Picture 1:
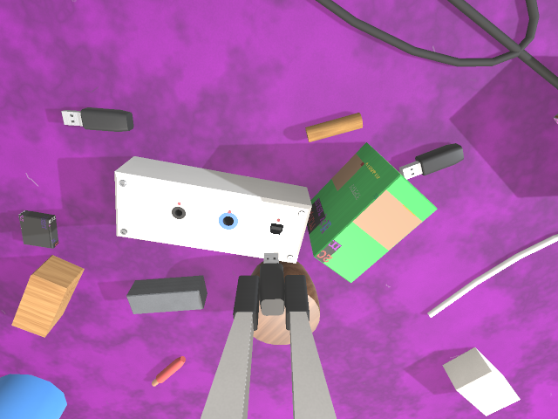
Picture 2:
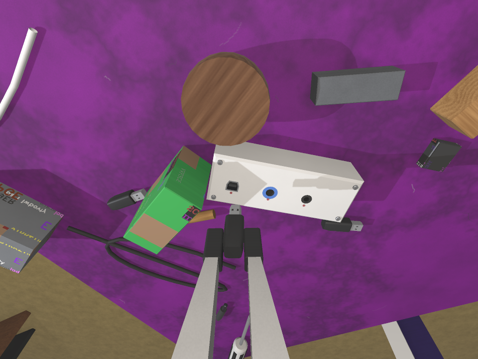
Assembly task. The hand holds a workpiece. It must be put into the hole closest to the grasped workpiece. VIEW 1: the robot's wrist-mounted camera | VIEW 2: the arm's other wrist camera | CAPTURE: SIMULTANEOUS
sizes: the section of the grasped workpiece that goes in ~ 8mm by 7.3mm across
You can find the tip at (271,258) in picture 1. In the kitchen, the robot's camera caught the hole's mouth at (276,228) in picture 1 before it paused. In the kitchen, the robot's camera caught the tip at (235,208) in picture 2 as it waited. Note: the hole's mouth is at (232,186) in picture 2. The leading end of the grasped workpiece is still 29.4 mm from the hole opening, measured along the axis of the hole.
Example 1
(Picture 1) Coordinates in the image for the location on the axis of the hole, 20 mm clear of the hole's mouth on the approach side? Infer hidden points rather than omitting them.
(277,246)
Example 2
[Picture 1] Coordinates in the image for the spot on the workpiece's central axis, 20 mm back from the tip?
(271,281)
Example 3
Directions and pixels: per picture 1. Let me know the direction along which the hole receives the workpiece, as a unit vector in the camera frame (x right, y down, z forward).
[-0.02, -0.46, 0.89]
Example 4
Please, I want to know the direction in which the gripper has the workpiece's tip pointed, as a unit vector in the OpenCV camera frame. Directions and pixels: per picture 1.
[-0.03, -0.45, 0.89]
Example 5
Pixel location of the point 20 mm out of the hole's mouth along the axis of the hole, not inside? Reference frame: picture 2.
(231,202)
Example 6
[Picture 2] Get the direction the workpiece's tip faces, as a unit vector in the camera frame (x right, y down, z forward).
[0.04, -0.55, 0.83]
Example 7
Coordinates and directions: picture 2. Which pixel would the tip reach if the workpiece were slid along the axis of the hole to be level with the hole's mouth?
(236,184)
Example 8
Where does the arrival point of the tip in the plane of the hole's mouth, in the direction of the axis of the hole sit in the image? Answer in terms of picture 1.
(271,231)
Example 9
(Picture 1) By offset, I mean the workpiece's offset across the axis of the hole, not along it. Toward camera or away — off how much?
1.7 mm away from the camera.
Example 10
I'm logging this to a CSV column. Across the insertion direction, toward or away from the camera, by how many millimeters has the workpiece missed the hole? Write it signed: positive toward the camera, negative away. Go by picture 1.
-1.7
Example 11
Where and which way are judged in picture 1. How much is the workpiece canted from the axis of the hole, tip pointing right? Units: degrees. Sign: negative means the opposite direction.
-1
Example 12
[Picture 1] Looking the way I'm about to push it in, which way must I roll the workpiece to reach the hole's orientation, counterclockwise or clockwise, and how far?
Clockwise, 12°.
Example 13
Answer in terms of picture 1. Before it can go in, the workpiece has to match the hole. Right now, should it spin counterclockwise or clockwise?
clockwise
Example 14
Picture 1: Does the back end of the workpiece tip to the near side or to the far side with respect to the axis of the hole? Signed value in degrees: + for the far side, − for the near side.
0
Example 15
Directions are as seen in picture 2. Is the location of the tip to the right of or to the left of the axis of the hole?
right
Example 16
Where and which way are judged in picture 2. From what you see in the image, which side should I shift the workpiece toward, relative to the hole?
The left
